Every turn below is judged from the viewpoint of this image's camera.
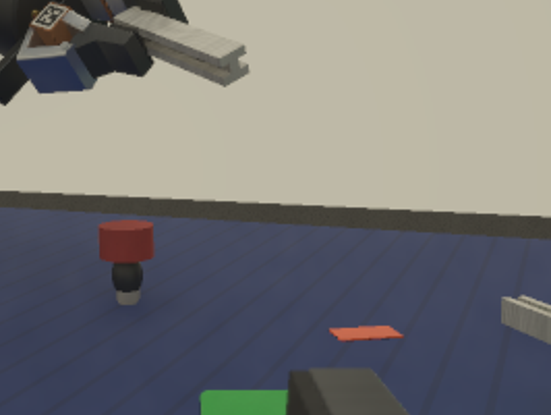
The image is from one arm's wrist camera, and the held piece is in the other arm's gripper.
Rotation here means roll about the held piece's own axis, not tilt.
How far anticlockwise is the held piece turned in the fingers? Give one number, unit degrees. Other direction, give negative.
-17.7
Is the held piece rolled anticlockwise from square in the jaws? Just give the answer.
no
